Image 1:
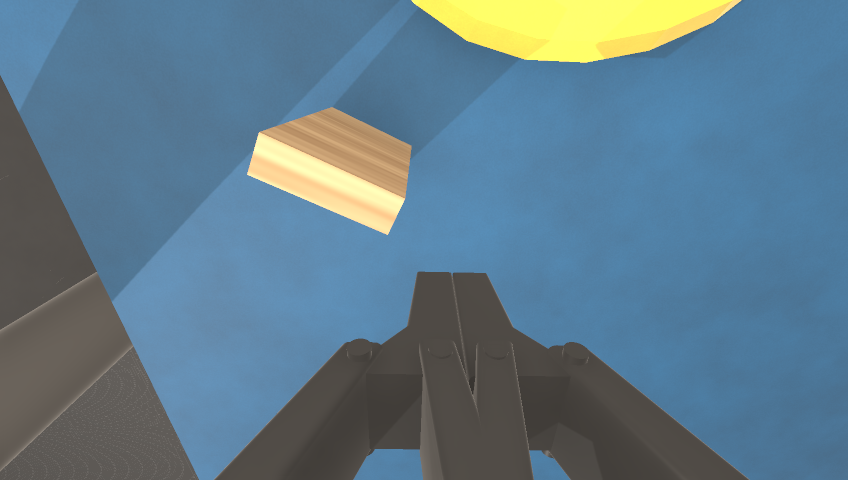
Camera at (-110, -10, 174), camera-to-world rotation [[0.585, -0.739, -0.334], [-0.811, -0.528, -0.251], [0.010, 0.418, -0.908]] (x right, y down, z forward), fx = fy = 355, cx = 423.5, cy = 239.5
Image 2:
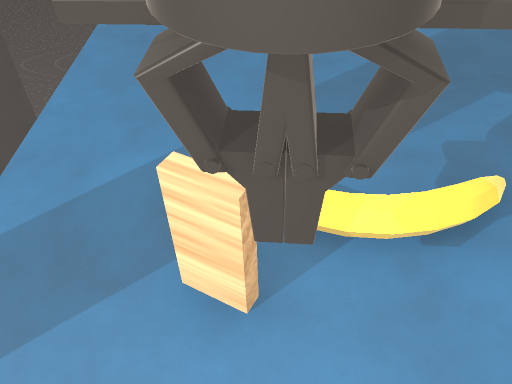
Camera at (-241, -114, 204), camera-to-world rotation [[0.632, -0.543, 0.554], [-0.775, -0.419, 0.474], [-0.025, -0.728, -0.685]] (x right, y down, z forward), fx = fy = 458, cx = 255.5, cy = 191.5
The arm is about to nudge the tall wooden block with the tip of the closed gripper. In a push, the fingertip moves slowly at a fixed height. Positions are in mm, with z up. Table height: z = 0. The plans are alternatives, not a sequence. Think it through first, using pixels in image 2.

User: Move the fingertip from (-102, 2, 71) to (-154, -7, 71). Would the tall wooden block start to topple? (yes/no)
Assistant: Center of mass: (213, 238)
Path: (259, 136) to (198, 202)
The push is 71 mm up, and the edge of the base is 6 mm past the center of mass.
Tipping takes table friction over about 0.1, and most tables have more.
Answer: yes

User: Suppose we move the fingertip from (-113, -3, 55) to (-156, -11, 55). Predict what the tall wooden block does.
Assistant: Center of mass: (213, 238)
Path: (254, 176) to (204, 235)
The push is 55 mm up, and the edge of the base is 6 mm past the center of mass.
Tipping takes table friction over about 0.1, and most tables have more.
Answer: It starts to tip over.
